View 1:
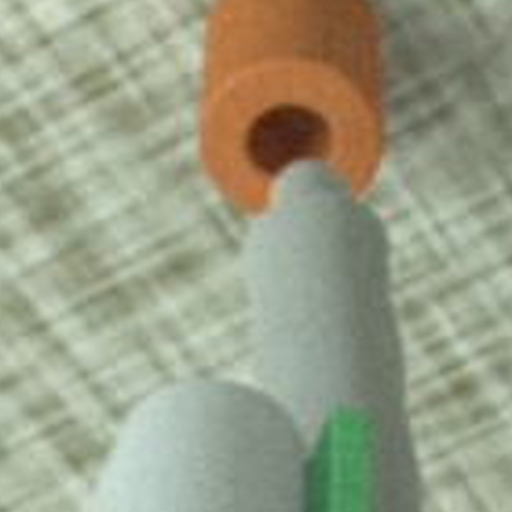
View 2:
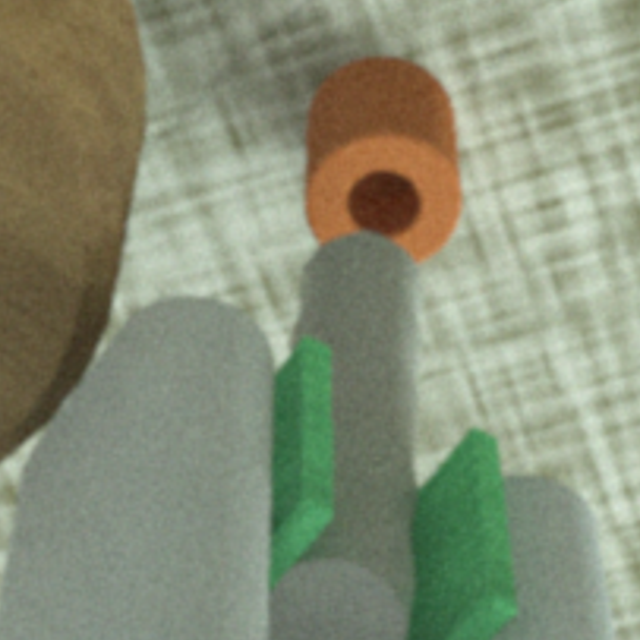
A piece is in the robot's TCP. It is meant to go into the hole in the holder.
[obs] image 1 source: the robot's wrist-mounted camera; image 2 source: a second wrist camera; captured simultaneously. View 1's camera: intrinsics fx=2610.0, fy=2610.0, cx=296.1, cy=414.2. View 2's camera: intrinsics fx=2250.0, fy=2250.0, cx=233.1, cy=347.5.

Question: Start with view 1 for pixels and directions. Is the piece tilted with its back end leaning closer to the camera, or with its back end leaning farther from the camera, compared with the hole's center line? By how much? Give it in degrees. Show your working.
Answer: If it were straight, the piece would be seen about 31° from end-on
It's seen about 38° from end-on
Its back end leans 38 - 31 = 7° farther from the camera, so its leading end points closer to the camera
Final answer: 7° farther

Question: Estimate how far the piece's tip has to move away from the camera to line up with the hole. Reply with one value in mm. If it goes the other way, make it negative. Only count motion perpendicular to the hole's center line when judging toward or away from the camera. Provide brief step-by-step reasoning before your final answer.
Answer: View 1: leading end at [309, 184], hole at [290, 144]
View 2: leading end at [364, 256], hole at [382, 204]
Let g be the gap along the axis, d the offset away from view 1's camera, and s the offset to the right in view 1
s ≈ 1.4 mm
In view 1 it looks 3.0 mm out along the axis: 0.51 g + 0.86 d - 0.01 s = 3.0
In view 2 it looks 4.6 mm out along the axis: 0.46 g - 0.86 d - 0.21 s = 4.6
Solving: g = 8.2 mm, d = -1.3 mm
Final answer: +1.3

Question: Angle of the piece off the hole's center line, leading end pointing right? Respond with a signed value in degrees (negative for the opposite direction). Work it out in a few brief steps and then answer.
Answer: Leading end at [309, 184]
20 mm back along its center line: [327, 363]
If it were straight, that would be at [309, 338]
The difference has a component of 19.0 px right
At about 14.65 px/mm, that's 19.0 / 14.65 = 1.3 mm
Its back end leans asin(1.3 / 20) = 4° that way, so its leading end points left
Final answer: -4
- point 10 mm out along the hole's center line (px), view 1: [289, 213]
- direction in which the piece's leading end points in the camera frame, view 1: [-0.06, -0.68, 0.73]
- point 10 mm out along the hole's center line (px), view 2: [383, 257]
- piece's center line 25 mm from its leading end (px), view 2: [352, 376]
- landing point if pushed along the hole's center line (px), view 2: [364, 214]
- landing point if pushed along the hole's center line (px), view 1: [309, 129]
